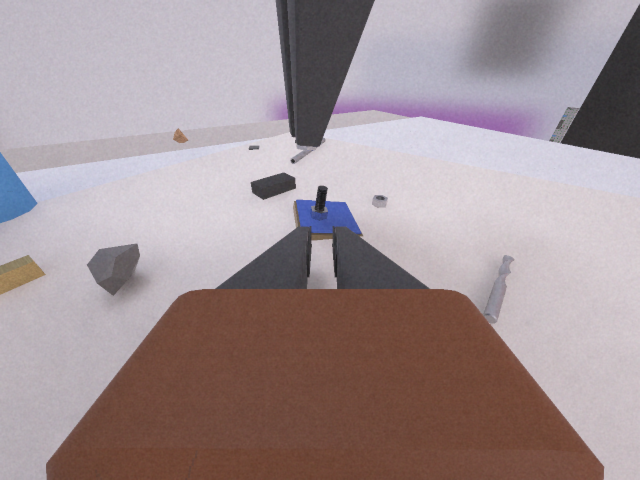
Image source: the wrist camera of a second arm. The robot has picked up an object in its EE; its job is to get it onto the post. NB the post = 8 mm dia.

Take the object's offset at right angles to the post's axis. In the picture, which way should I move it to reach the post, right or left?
right
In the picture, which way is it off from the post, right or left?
left
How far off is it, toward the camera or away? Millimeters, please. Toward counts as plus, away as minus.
+4.3 mm
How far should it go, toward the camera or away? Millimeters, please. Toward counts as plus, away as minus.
-4.3 mm
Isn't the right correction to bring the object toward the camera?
No
